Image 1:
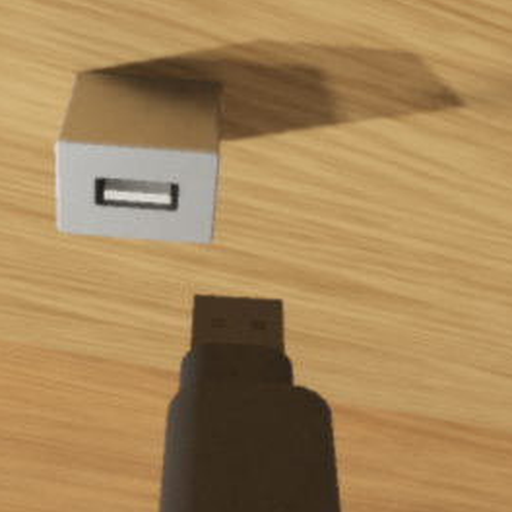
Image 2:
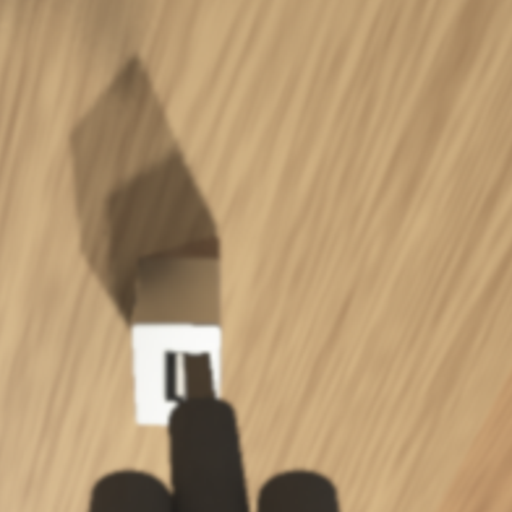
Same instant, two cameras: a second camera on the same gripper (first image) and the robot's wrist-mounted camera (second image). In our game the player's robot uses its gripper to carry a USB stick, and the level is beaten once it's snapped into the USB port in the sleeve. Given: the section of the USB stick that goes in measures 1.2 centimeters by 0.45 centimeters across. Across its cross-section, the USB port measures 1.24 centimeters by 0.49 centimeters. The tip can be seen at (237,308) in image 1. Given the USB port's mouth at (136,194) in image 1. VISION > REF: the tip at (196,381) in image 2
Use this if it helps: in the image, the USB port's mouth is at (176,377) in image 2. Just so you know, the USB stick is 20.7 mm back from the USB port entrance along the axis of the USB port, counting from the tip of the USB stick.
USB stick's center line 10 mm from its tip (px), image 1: (236,359)
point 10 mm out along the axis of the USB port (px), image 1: (131,231)
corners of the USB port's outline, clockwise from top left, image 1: (94,176), (179,183), (178,211), (94,205)
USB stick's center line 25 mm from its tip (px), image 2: (208,494)
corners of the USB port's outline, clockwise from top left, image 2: (162,350), (189,350), (190,403), (164,403)
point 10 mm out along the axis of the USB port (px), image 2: (174,412)
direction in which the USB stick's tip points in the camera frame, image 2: [-0.08, -0.61, 0.79]
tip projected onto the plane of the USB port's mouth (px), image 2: (198,308)
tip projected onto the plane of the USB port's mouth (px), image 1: (237,225)
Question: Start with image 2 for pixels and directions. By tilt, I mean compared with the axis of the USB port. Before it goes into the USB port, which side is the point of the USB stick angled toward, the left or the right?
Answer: It's angled toward the left.
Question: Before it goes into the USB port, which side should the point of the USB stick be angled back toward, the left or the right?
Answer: It should be angled back toward the right.
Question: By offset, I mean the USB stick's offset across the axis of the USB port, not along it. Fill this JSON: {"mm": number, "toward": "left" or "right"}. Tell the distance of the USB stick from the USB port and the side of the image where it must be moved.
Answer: {"mm": 3.4, "toward": "left"}
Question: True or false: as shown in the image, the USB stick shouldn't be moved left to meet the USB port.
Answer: False
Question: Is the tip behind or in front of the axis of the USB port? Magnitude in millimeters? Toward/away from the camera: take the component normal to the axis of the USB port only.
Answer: in front, 15.3 mm
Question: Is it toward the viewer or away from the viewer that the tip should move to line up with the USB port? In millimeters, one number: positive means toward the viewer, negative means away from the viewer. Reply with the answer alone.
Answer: -15.3
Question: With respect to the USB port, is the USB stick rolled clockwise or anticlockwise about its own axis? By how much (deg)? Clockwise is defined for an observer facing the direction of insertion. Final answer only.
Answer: anticlockwise, 1°
